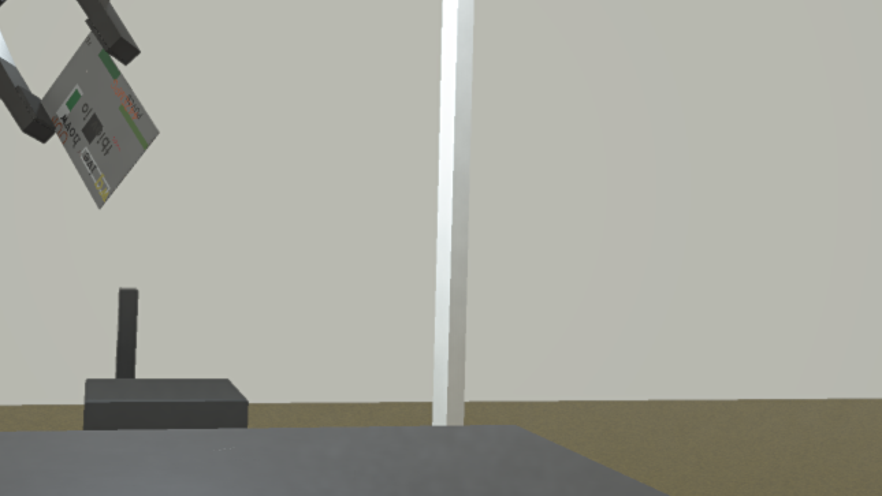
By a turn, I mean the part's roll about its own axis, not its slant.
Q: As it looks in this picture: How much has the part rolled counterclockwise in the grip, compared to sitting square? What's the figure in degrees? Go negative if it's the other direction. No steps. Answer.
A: 14
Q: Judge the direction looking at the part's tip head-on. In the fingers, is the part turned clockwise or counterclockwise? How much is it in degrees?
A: counterclockwise, 14°
